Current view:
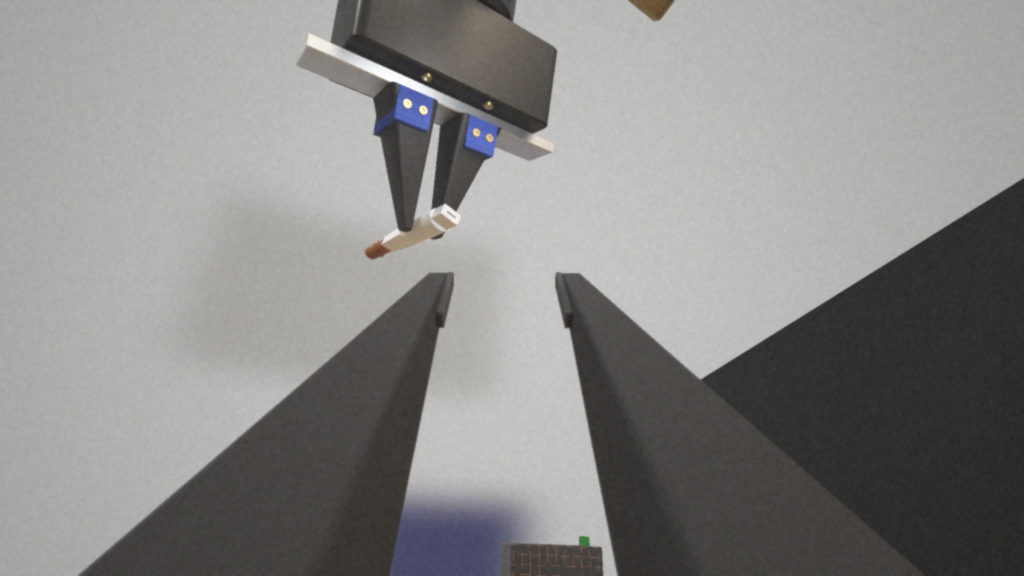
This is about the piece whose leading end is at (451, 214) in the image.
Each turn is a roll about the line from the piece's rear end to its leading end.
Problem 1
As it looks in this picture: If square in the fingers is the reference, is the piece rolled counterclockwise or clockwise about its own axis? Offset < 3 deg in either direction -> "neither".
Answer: Clockwise

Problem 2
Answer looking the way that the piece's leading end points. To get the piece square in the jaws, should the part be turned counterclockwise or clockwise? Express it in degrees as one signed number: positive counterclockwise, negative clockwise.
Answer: -19
